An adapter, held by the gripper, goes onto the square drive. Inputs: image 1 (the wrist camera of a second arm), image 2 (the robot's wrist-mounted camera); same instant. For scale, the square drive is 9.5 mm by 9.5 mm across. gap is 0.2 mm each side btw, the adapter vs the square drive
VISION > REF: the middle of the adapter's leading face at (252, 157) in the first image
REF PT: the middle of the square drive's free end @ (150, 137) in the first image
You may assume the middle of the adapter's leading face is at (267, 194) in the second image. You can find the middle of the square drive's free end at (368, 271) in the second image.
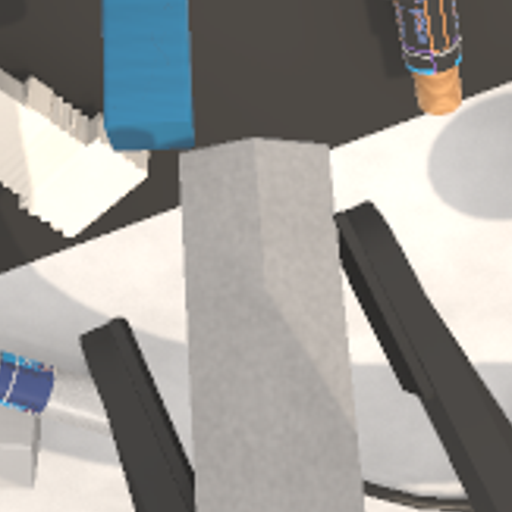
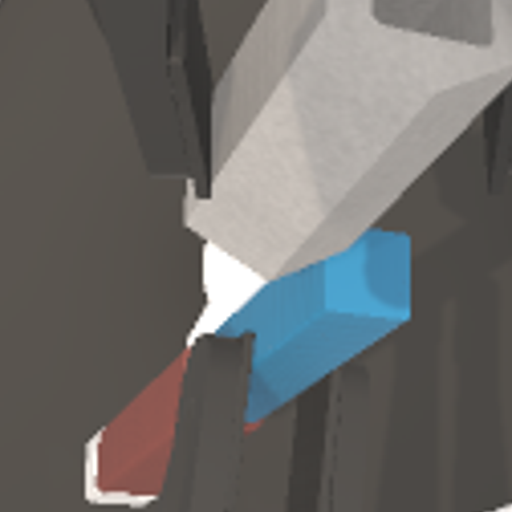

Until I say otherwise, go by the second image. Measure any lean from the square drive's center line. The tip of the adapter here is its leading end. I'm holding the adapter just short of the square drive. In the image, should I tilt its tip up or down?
Up
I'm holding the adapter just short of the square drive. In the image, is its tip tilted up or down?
Down
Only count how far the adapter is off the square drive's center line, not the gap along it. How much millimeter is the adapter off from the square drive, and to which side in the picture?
11.4 mm to the left
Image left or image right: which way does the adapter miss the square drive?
Image left
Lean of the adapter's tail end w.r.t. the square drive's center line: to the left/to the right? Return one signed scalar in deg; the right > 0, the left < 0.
0
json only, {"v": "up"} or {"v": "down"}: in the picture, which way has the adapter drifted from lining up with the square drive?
{"v": "up"}
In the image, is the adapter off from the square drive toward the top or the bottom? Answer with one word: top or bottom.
top
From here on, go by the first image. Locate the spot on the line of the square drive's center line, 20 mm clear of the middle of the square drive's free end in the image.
(156, 319)
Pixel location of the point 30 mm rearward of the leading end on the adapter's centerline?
(272, 431)
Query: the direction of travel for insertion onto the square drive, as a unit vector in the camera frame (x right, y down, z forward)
[-0.04, -0.92, 0.40]
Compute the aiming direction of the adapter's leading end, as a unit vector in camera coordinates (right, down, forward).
[-0.05, -0.94, 0.34]
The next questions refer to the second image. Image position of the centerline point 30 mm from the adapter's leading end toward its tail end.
(383, 43)
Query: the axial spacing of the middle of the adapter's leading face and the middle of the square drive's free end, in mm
1.1 mm
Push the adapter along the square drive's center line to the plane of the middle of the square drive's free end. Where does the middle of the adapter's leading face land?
(264, 198)
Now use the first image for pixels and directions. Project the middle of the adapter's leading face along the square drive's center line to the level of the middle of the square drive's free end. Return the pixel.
(251, 148)
